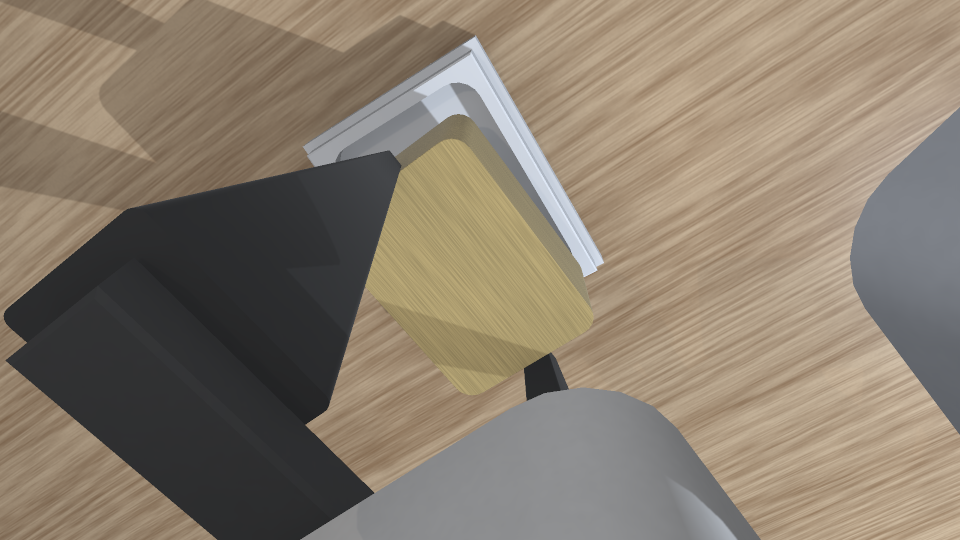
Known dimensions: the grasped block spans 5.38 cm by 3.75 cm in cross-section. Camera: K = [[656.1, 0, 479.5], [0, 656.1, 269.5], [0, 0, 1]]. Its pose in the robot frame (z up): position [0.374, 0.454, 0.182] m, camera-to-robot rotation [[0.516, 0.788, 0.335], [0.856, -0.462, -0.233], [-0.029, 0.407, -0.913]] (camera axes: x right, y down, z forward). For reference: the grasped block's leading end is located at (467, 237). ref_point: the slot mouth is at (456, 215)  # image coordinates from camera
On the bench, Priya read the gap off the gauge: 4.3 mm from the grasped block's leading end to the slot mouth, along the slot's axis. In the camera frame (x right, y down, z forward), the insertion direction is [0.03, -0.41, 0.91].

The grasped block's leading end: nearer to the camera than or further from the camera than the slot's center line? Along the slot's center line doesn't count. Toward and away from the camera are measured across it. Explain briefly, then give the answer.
Leading end at (467, 237), slot at (456, 215)
Gap along the axis ≈ 4.3 mm
Pushed straight in, it lands at (468, 231)
Its miss has a component of 14.5 px further from the camera
Scale that way ≈ 3.67 px/mm
Offset = 14.5 / 3.67 = 4.0 mm
=> Further

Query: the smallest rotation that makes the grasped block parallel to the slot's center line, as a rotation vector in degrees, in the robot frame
[-1, -1, 0]

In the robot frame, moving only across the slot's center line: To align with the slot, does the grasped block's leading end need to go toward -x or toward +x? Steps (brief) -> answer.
Move to the right ≈ -3.7 mm, along [0.64, 0.77, 0.00]
Move further from the camera ≈ -3.9 mm, along [0.77, -0.64, 0.00]
x: -3.7 × 0.64 + -3.9 × 0.77 = -5.4 mm
=> -x

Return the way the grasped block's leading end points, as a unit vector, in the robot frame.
[-0.02, 0.01, -1.00]

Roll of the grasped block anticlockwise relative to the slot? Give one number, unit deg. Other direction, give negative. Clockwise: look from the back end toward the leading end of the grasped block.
5

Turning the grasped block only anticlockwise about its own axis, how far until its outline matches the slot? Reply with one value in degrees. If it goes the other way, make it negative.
-5

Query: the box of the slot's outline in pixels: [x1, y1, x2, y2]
[324, 72, 580, 335]

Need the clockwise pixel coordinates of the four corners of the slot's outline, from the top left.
(324, 160), (466, 72), (580, 266), (448, 335)

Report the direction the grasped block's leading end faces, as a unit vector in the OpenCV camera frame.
[0.03, -0.42, 0.90]

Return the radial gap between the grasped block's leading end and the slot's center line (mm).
5.4
